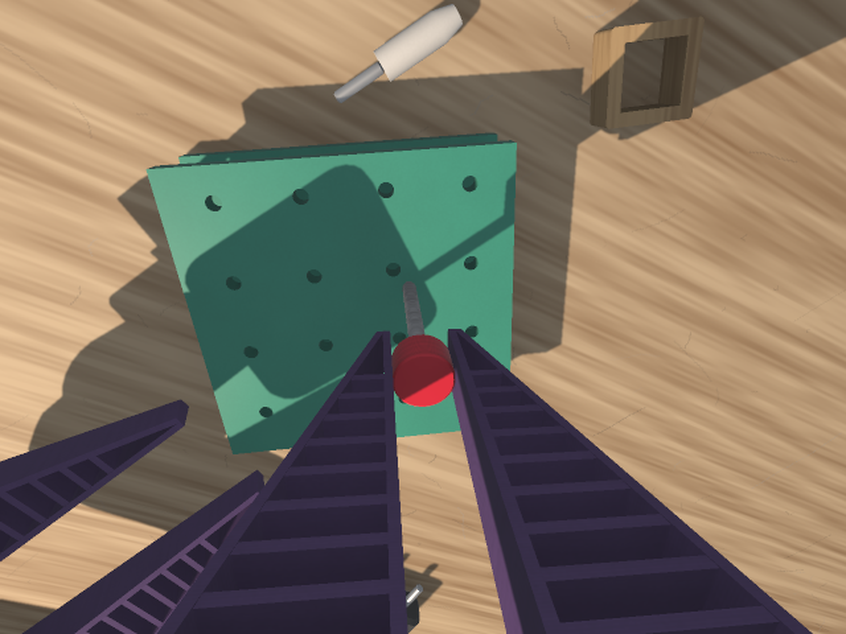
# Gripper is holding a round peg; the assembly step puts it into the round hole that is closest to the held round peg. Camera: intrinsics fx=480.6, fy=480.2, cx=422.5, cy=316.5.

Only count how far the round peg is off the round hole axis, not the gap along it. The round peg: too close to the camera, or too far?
Too far

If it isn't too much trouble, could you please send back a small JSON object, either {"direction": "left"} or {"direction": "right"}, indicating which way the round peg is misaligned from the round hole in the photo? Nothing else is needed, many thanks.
{"direction": "right"}

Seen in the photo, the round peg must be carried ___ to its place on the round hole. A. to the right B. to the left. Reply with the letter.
B

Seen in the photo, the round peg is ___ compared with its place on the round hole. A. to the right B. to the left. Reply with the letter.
A
